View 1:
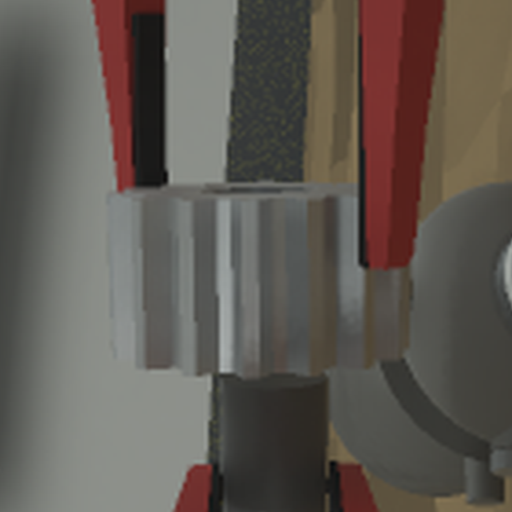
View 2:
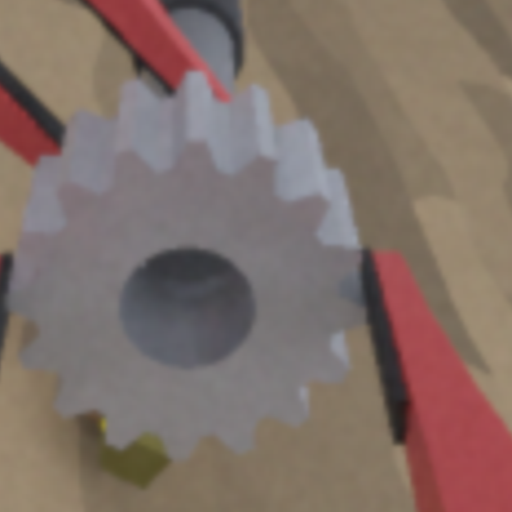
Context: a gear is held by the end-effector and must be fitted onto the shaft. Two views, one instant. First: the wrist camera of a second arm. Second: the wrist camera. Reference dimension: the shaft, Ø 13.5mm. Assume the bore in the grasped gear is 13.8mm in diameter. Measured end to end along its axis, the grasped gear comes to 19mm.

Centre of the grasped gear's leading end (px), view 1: (260, 347)
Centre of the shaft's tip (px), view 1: (274, 377)
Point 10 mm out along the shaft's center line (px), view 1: (273, 297)
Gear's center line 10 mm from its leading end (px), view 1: (259, 266)
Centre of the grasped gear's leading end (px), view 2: (186, 226)
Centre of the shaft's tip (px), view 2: (189, 232)
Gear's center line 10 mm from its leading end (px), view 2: (186, 267)
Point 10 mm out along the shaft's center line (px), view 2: (190, 272)
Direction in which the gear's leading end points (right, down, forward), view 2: [-0.03, -0.49, 0.87]
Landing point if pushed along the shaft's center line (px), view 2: (186, 210)
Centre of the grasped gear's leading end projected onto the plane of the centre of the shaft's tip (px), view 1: (260, 380)
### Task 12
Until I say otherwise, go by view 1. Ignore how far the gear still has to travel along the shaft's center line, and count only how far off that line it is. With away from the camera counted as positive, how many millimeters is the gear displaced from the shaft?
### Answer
-2.2 mm
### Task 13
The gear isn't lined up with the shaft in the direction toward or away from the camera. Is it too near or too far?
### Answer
Too near
